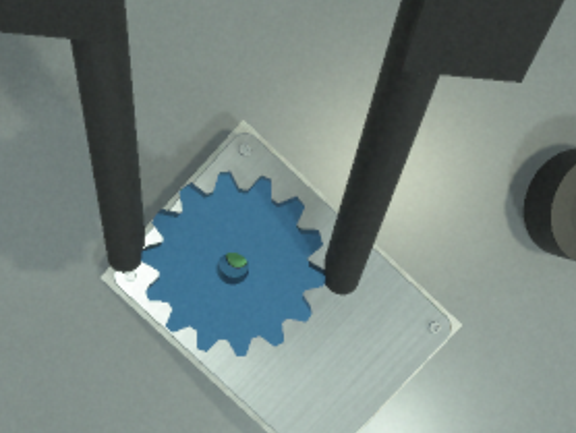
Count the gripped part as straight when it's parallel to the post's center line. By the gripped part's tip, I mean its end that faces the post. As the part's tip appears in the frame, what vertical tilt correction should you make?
Tip tilted down
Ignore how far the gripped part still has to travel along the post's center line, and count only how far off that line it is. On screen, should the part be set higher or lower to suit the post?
higher
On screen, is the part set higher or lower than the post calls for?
lower
